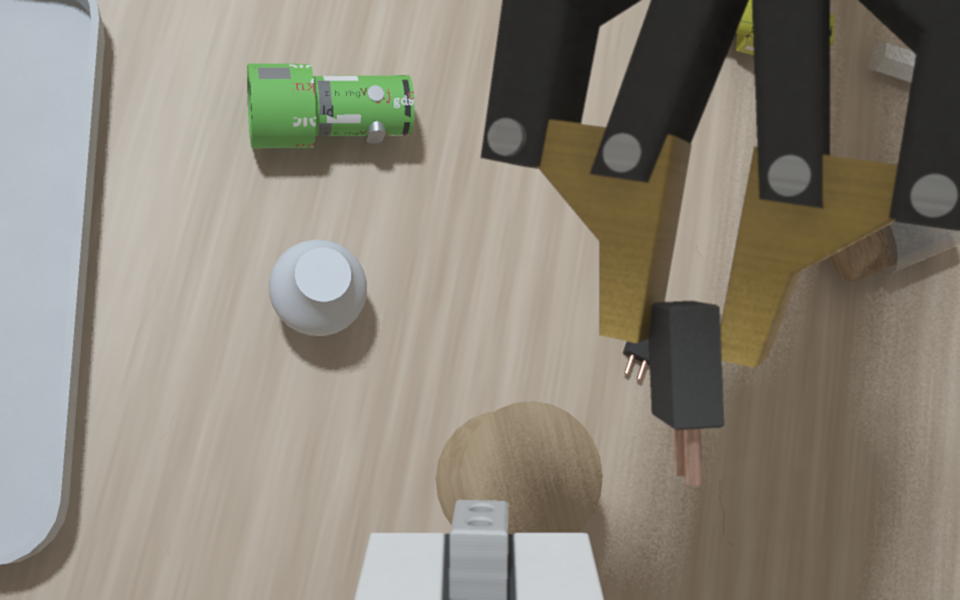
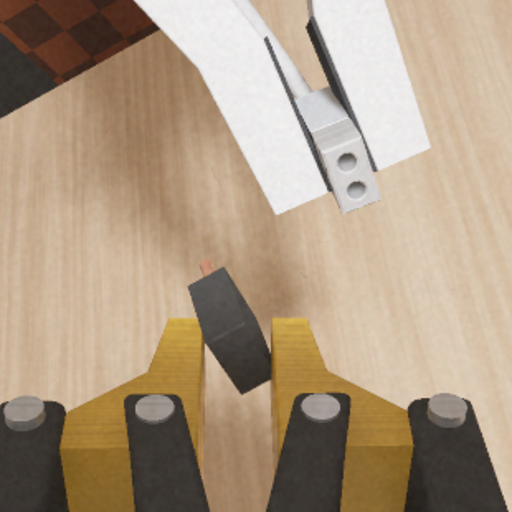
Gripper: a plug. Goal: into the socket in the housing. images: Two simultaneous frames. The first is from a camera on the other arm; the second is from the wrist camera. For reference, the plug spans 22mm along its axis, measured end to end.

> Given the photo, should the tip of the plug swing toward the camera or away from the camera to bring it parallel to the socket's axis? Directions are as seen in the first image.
away

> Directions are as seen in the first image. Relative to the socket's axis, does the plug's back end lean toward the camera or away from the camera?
away

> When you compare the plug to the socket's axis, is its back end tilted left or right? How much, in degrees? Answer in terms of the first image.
left, 4°

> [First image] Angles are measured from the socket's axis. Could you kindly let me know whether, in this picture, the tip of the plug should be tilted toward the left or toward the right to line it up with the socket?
The tip should be tilted toward the left.

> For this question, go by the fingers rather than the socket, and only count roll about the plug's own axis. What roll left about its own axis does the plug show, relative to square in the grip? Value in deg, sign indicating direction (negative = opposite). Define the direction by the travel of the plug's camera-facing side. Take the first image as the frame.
-26

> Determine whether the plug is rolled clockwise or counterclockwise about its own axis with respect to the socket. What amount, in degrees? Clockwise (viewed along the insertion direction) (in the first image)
counterclockwise, 6°

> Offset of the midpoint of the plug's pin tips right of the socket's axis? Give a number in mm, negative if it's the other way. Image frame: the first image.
+25

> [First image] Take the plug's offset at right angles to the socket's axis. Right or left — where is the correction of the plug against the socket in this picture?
Left

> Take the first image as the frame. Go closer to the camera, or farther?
Closer.

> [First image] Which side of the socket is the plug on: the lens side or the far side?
the far side
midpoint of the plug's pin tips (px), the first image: (688, 479)
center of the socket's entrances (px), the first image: (480, 514)
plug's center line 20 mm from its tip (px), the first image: (682, 318)
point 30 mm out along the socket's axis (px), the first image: (484, 266)
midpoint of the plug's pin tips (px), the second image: (213, 275)
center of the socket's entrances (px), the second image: (352, 177)
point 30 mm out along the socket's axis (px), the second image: (407, 274)
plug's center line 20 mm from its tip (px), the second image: (240, 352)
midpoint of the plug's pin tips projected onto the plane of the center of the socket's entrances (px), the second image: (210, 265)
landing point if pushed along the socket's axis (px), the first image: (687, 506)

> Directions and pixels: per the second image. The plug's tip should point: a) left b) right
b

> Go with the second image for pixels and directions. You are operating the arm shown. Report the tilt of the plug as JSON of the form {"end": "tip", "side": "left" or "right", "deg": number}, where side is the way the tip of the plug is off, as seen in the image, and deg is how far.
{"end": "tip", "side": "left", "deg": 4}
